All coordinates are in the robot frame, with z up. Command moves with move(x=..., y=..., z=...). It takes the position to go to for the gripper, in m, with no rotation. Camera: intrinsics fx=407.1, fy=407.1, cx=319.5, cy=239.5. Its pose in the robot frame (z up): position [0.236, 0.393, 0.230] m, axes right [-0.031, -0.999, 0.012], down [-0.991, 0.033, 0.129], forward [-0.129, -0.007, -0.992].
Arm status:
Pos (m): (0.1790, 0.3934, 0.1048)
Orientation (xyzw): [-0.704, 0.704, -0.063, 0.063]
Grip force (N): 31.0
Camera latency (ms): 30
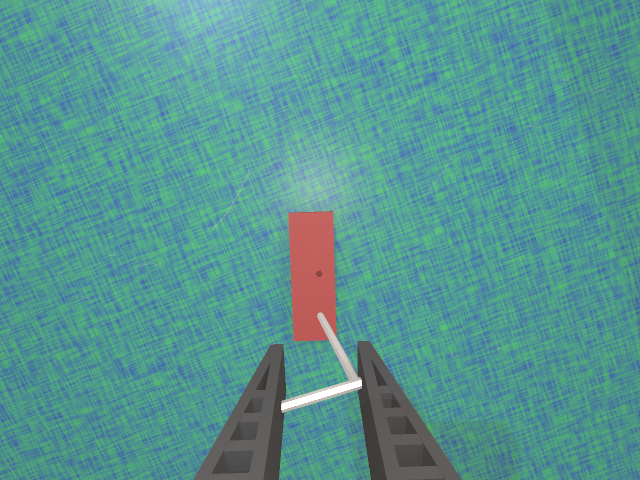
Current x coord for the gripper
0.1790 m
